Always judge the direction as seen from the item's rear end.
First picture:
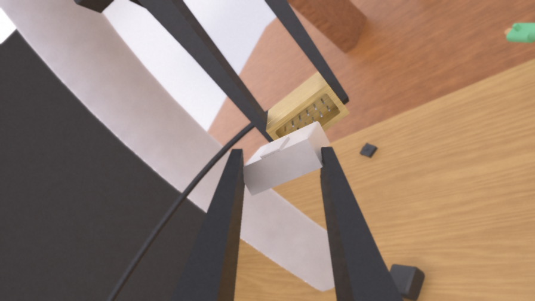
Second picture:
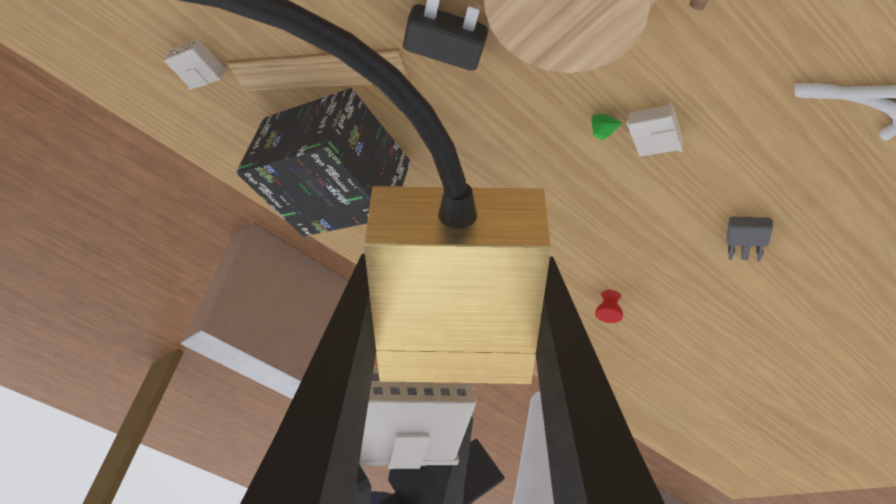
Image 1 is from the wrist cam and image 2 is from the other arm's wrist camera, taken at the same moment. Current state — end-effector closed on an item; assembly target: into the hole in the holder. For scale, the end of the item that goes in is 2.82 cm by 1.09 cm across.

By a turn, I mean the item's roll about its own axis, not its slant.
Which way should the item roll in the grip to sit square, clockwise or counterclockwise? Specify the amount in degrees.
28° clockwise

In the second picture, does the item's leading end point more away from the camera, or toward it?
Toward
